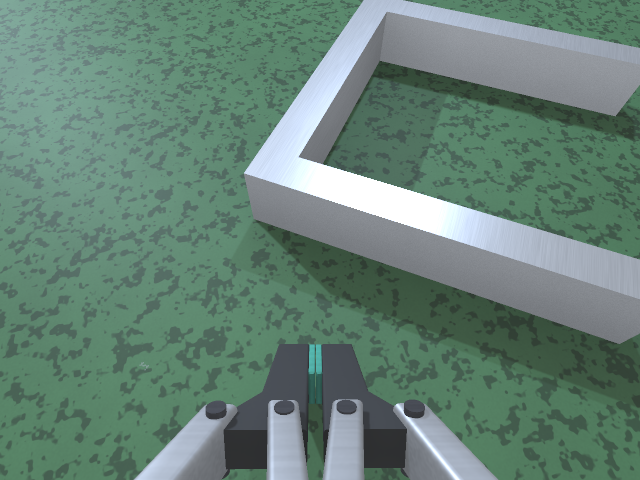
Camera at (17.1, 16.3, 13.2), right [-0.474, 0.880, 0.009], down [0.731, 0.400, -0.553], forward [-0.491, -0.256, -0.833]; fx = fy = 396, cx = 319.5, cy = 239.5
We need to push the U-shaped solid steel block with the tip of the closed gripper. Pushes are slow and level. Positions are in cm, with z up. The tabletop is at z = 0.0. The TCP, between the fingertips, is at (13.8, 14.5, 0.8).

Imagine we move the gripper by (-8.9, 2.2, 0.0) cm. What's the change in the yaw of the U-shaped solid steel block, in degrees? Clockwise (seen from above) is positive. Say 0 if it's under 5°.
-17
